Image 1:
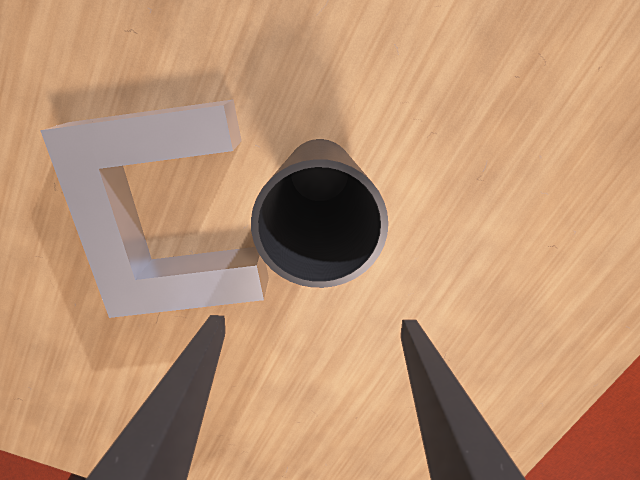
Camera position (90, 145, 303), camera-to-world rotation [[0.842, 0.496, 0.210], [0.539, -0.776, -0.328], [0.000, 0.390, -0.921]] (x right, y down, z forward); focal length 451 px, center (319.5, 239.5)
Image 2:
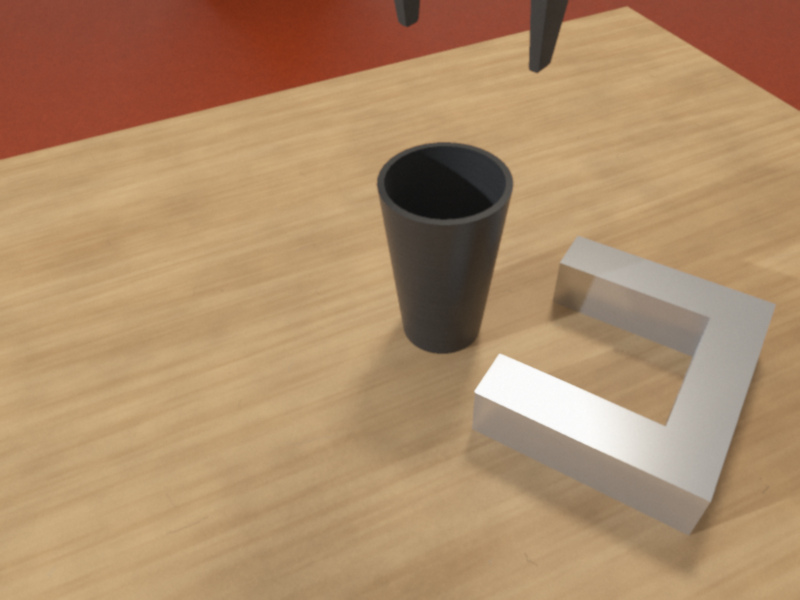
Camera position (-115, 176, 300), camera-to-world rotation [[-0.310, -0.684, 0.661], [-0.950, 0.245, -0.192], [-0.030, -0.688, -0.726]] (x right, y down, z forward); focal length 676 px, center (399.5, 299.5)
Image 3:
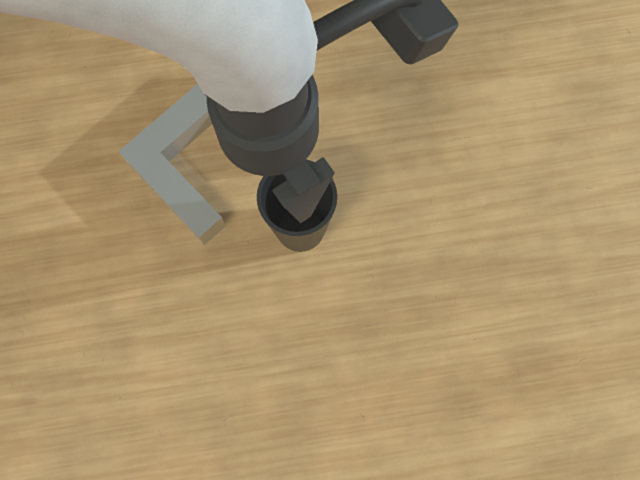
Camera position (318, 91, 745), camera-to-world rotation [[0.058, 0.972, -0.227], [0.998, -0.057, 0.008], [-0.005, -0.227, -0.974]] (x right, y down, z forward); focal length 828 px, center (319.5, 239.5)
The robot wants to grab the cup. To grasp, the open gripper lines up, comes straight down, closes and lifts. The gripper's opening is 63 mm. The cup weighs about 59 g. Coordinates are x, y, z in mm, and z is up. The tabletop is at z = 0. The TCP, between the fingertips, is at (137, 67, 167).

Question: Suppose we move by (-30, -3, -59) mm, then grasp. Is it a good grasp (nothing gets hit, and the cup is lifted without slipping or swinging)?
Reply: No.

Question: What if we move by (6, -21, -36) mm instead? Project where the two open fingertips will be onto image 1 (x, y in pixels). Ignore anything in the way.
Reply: (229, 317) and (369, 321)

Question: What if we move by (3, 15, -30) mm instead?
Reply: (263, 259) and (416, 262)

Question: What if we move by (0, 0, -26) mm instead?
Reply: (237, 288) and (390, 292)

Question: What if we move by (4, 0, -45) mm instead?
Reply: (252, 271) and (392, 275)

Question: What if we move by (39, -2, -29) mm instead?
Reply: (315, 332) and (459, 335)

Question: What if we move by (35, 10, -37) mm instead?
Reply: (322, 297) and (464, 300)
